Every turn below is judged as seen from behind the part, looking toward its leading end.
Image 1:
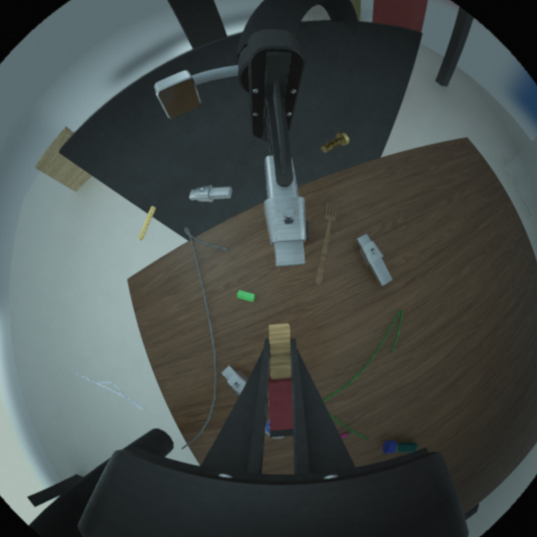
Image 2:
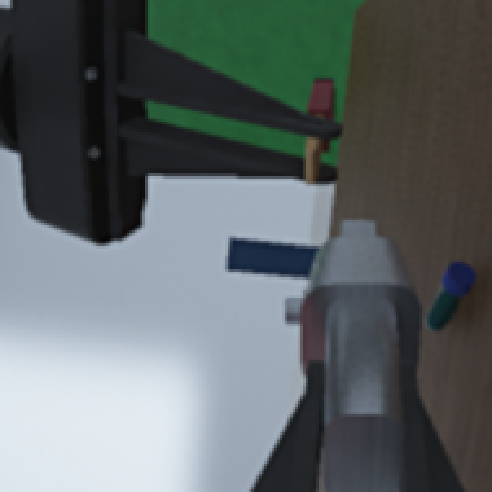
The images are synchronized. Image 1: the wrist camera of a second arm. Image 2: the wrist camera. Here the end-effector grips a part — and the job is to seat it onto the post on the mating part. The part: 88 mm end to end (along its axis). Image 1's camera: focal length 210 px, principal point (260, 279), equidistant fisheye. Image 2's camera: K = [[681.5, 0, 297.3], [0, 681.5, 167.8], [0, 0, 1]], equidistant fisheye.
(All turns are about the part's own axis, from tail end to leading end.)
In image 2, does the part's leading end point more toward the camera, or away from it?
Away
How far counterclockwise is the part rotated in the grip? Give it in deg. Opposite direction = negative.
0
